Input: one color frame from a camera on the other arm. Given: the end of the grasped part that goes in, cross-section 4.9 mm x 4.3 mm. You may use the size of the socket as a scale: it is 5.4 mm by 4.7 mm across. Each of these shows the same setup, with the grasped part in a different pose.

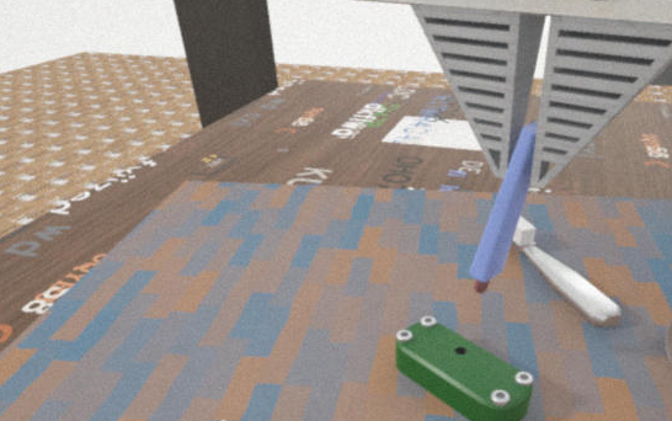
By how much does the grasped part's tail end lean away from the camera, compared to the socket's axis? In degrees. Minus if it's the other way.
-7

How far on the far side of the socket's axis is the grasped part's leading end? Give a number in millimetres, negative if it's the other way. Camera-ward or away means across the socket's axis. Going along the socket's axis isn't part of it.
6.8
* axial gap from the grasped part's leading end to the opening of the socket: 25.9 mm

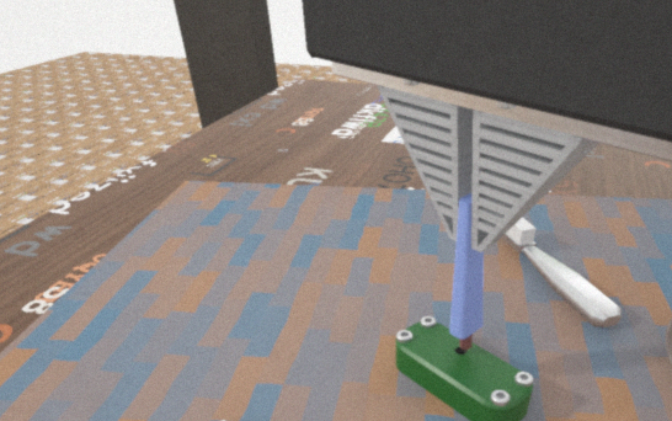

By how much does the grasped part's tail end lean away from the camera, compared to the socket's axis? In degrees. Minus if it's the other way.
-2

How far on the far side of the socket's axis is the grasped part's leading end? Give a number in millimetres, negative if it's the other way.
-0.3
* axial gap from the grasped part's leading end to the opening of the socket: 2.8 mm

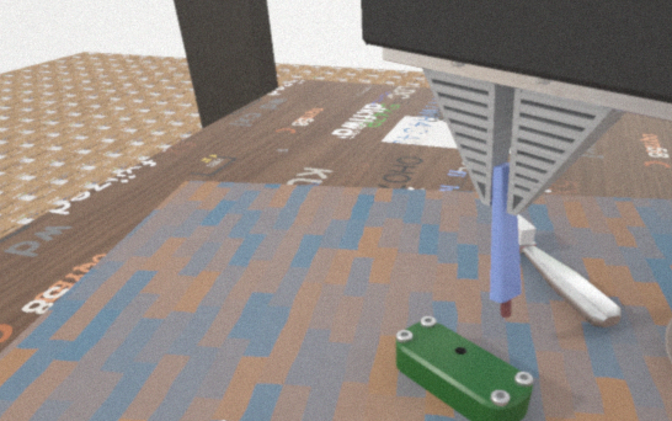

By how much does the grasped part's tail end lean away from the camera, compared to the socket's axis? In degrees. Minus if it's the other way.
7

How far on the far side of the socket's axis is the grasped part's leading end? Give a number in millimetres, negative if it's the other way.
26.4
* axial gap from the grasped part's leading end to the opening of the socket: 2.0 mm

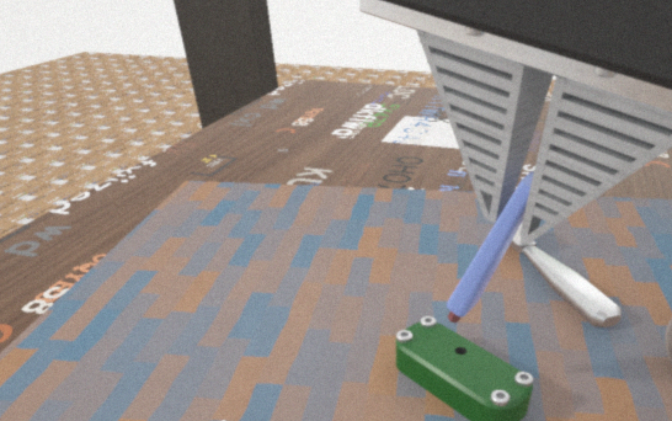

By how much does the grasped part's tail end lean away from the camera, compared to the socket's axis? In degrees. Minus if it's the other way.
-13

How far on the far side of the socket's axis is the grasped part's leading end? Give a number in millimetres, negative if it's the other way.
-5.5
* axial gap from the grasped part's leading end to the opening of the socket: 19.9 mm

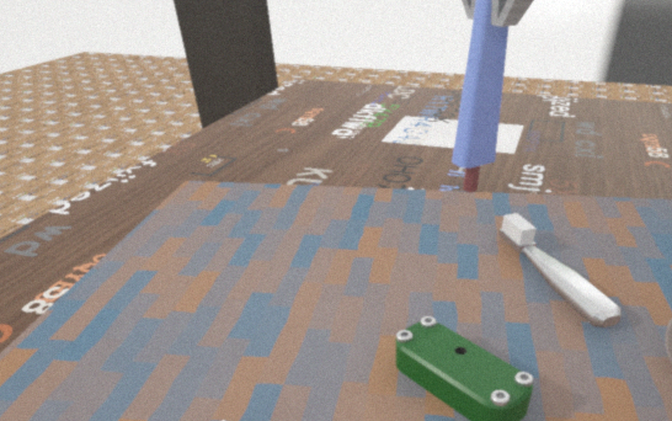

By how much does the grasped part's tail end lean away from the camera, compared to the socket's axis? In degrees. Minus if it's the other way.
-1

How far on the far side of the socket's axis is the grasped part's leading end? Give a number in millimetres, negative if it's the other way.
2.7
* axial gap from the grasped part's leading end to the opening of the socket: 67.2 mm

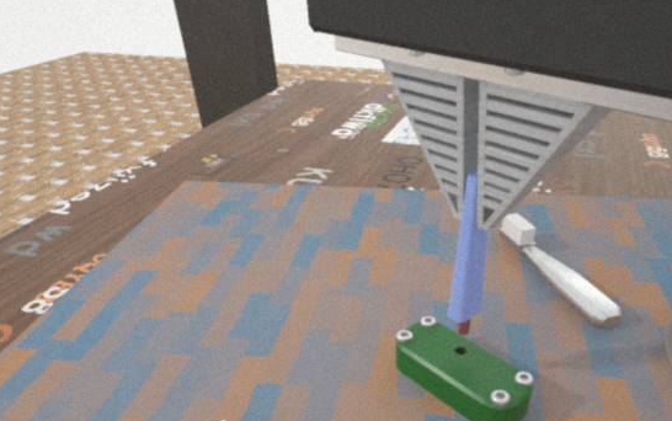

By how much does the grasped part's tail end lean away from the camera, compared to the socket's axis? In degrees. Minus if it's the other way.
0

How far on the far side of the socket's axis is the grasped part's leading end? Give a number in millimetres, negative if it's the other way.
0.0
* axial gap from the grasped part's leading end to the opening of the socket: 9.7 mm

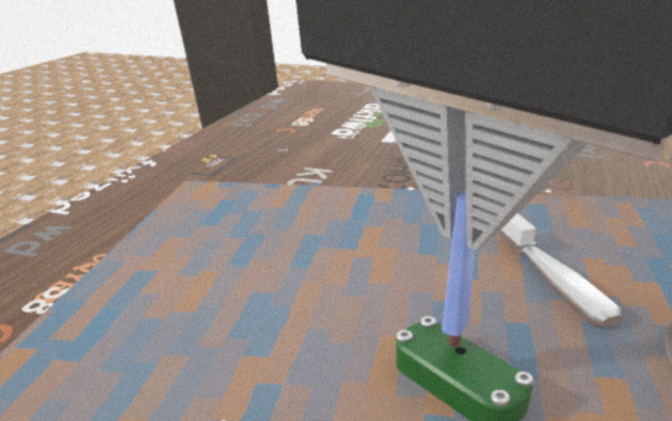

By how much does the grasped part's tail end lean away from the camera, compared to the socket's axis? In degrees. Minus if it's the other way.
-1

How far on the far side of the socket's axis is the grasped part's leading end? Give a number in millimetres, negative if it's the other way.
2.1
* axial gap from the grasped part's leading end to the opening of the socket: 1.8 mm

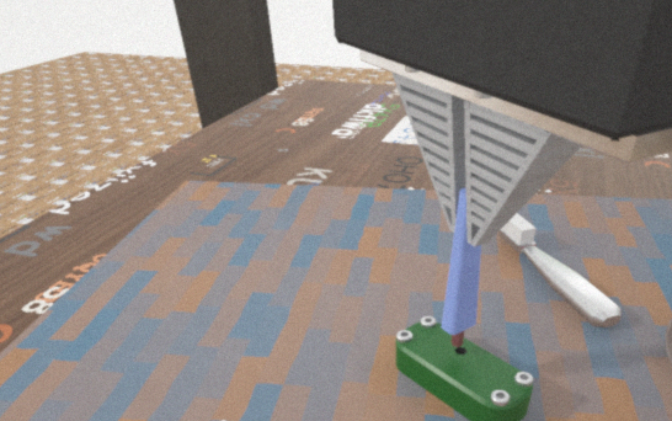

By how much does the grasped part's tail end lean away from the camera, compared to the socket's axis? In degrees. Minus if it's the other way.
0

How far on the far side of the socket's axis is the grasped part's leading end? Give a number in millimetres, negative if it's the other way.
-1.9
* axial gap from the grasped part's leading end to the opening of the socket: 5.0 mm
